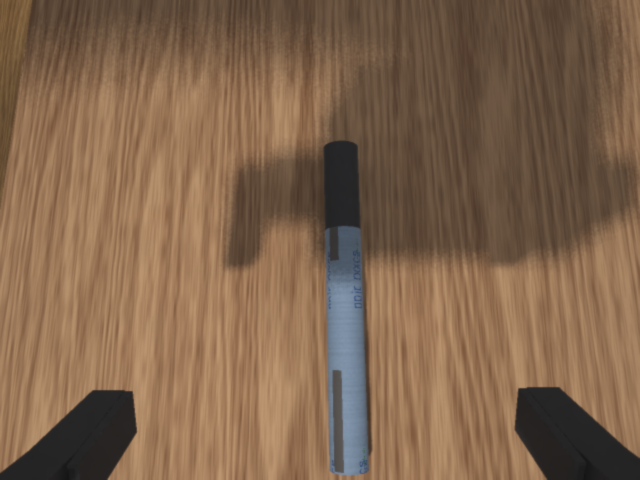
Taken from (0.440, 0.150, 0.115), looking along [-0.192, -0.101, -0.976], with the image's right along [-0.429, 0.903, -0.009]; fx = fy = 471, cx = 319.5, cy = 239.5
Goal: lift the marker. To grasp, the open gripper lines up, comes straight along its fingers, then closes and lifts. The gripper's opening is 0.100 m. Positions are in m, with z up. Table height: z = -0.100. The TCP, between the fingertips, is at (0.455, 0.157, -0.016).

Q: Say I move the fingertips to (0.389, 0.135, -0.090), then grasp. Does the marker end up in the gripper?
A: Yes.
